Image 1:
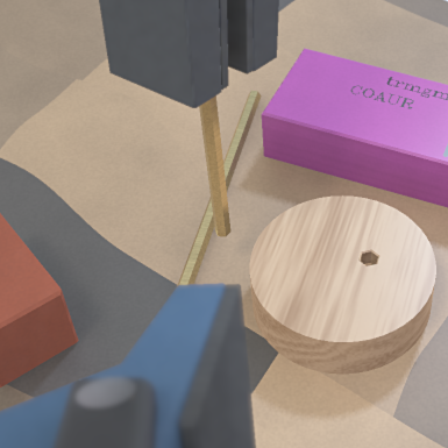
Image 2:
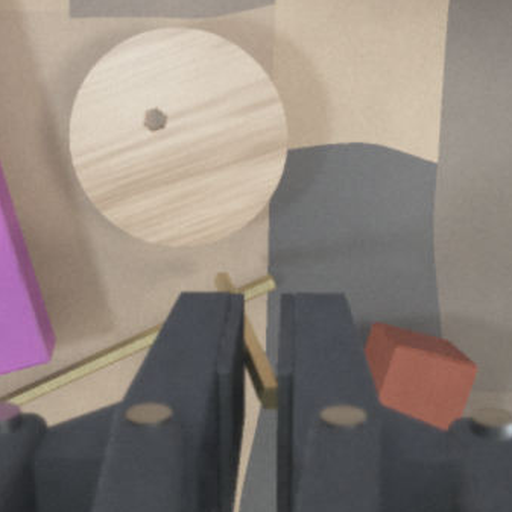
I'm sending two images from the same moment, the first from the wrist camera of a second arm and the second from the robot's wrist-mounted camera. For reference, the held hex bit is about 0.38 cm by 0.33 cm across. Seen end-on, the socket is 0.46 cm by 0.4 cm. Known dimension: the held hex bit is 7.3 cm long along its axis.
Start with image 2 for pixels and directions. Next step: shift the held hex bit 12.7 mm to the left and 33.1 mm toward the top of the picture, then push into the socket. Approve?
No. Turn the held hex bit 19° anticlockwise, as seen from its rear end. Then make that move, and push it straight in.
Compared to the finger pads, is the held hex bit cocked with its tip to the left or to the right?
Left
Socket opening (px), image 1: (369, 257)
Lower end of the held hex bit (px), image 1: (223, 232)
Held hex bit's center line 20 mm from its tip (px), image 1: (216, 173)
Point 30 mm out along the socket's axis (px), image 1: (374, 168)
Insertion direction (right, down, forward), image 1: [-0.06, 0.68, 0.73]
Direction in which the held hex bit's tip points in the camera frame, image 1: [-0.06, 0.68, 0.73]
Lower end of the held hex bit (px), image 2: (222, 280)
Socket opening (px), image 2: (155, 120)
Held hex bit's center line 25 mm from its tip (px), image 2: (234, 310)
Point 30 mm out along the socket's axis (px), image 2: (159, 130)
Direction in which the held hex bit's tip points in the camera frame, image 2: [-0.17, -0.24, 0.96]
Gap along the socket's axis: 0.1 mm
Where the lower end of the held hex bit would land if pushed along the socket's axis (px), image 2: (222, 279)
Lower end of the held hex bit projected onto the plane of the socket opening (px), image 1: (223, 232)
